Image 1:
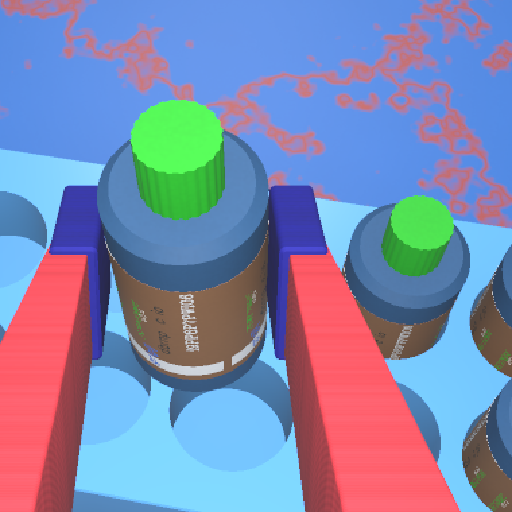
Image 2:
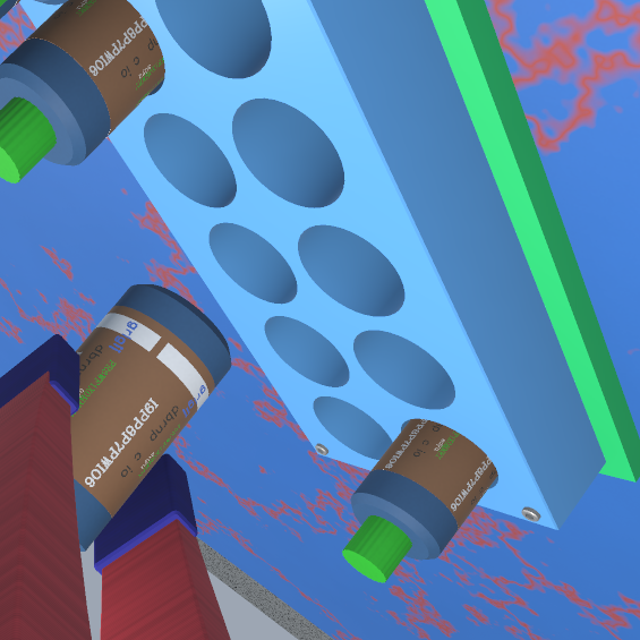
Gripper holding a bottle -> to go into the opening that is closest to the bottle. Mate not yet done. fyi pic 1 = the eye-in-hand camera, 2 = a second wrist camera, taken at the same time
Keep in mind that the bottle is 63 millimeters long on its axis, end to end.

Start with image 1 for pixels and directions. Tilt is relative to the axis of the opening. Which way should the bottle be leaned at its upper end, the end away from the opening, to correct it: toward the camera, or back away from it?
Toward the camera
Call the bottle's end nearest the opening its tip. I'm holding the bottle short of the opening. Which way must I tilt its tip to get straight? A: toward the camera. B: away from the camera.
B
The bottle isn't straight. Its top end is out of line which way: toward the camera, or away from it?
away
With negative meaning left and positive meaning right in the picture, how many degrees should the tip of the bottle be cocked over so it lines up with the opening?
-3°
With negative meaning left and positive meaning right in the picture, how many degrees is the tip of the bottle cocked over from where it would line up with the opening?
3°
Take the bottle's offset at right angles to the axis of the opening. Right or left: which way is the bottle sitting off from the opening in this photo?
left
